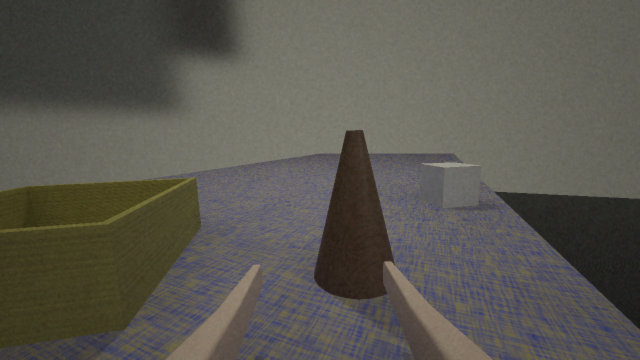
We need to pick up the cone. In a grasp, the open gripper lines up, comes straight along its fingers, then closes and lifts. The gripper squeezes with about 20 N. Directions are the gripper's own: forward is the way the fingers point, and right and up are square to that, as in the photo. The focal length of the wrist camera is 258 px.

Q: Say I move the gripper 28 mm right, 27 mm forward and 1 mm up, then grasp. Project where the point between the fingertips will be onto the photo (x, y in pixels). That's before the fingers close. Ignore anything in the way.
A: [364, 250]

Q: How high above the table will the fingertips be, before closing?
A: 34 mm

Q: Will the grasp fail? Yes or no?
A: Yes

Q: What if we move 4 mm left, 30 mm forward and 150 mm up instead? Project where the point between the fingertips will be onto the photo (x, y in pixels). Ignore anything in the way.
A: [308, 1]

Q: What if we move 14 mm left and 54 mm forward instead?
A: [303, 237]

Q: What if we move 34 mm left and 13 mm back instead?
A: [254, 288]

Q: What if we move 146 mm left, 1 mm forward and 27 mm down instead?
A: [67, 323]

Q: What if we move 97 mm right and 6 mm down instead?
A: [499, 280]

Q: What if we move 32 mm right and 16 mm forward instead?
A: [375, 258]
